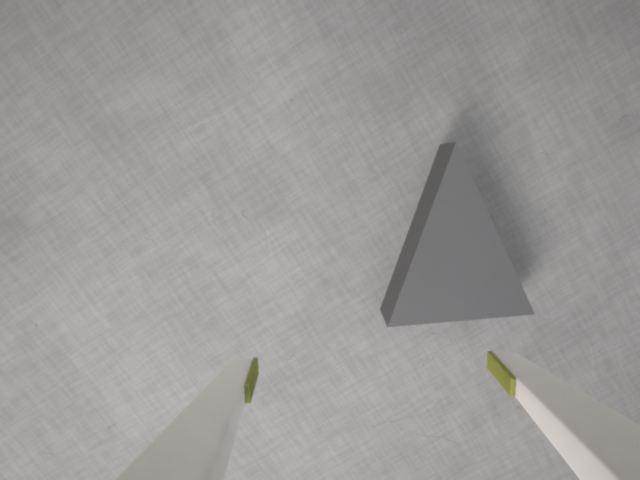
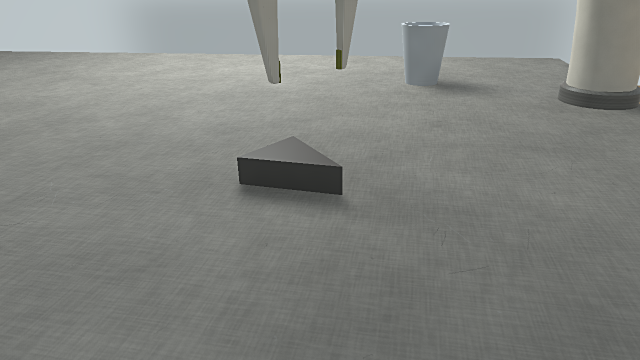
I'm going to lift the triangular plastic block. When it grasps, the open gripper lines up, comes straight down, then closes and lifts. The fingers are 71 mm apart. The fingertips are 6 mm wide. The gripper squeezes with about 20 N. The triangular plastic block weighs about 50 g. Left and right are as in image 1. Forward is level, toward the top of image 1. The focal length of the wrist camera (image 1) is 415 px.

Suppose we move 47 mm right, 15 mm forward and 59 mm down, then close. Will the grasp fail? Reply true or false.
false

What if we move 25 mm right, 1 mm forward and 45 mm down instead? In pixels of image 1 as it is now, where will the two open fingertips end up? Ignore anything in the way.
(333, 311) and (503, 307)
